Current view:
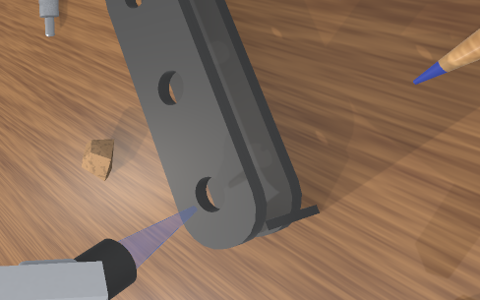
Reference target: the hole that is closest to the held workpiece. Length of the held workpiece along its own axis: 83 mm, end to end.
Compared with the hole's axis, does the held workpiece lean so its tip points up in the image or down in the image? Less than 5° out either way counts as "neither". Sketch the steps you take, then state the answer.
Tip at (194, 208)
30 mm back along its center line: (130, 252)
If it were straight, that would be at (123, 227)
The difference has a component of 26.3 px down in the image
At about 3.47 px/mm, that's 26.3 / 3.47 = 7.6 mm
Its back end leans asin(7.6 / 30) = 15° that way, so its tip points up in the image
Final answer: Up

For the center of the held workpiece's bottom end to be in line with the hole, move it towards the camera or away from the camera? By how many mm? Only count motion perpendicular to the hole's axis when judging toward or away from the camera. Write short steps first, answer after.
Tip at (194, 208), hole at (209, 194)
Gap along the axis ≈ 6.4 mm
Pushed straight in, it lands at (207, 205)
Its miss has a component of 4.7 px away from the camera
Scale that way ≈ 2.39 px/mm
Offset = 4.7 / 2.39 = 2.0 mm
Final answer: 2.0 mm towards

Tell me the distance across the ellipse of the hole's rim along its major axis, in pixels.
36

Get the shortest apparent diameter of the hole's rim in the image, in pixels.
28

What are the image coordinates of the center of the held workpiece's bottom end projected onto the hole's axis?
(196, 197)
